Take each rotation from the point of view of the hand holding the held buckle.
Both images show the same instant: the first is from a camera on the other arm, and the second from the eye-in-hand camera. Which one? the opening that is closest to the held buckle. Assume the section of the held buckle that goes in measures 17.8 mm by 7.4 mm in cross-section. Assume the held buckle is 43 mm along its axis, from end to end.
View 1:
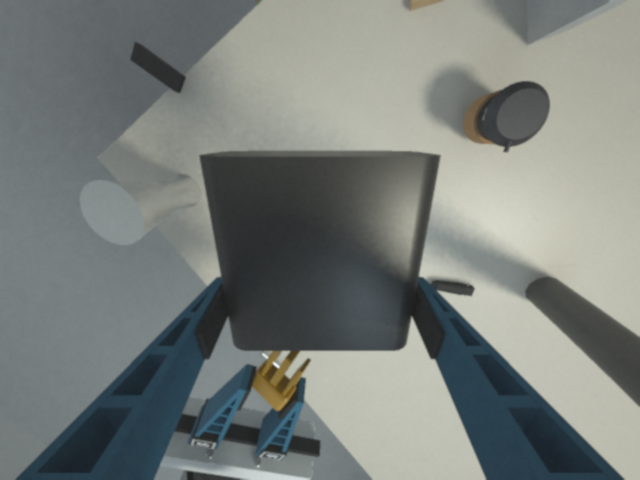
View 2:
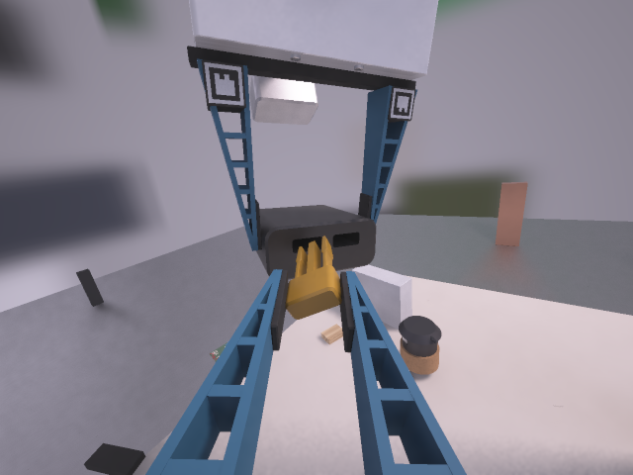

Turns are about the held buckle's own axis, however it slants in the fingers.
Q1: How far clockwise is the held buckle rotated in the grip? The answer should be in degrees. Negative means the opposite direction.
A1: -29
